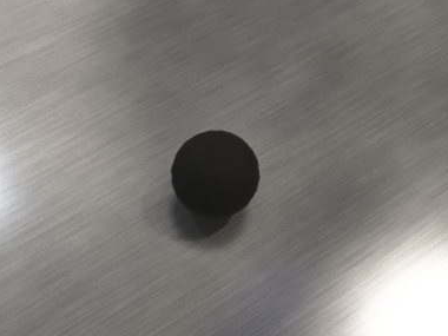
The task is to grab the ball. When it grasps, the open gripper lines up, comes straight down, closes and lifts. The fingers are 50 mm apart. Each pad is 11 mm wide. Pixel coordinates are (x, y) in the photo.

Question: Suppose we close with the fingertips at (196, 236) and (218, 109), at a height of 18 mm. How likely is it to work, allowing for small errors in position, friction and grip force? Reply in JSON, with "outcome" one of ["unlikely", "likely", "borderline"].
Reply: {"outcome": "likely"}
